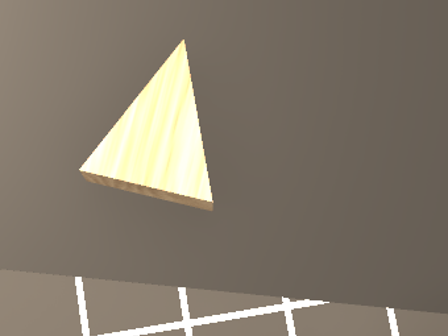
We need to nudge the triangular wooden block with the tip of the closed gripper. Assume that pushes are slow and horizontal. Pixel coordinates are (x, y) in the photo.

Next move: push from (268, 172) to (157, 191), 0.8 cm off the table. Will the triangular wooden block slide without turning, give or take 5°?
No
